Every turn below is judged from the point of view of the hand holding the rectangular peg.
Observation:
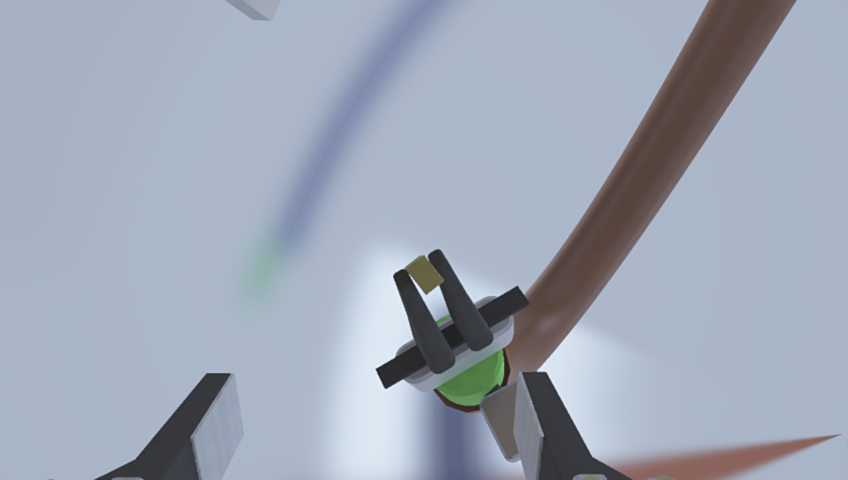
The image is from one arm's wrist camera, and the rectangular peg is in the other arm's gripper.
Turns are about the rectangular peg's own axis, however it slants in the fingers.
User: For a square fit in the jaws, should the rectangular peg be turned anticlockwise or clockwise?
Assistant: Anticlockwise
